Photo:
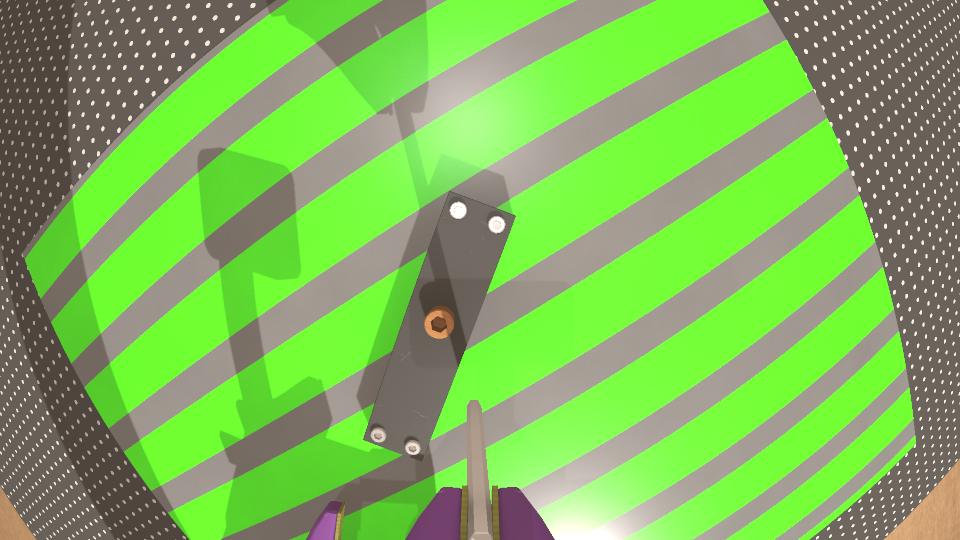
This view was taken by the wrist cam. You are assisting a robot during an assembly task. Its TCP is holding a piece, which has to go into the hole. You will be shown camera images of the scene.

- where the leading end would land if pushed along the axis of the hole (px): (474, 403)

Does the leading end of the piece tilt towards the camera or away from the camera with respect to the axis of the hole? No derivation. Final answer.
away

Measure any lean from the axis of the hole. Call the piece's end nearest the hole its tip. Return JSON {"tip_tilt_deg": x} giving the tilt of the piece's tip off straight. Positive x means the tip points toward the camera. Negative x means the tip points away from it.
{"tip_tilt_deg": -3.2}

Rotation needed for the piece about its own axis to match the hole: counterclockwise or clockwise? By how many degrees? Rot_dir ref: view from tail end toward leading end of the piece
clockwise, 20.5 degrees
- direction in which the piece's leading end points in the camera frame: [-0.03, -0.07, 1.00]

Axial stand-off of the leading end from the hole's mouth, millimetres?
Hard to tell from nearly end-on: roughly 0 to 12 mm. A look from the side would settle it.

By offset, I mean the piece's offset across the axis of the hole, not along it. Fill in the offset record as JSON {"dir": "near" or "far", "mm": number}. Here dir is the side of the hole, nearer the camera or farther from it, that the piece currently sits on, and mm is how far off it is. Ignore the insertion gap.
{"dir": "far", "mm": 28}

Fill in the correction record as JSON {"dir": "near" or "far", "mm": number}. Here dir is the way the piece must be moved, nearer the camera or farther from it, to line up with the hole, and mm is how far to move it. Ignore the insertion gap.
{"dir": "near", "mm": 28}
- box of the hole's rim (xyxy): [430, 316, 446, 332]

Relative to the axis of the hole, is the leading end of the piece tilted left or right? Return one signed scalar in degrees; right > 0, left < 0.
-1.2
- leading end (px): (473, 406)
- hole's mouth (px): (438, 324)
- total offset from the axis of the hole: 32 mm
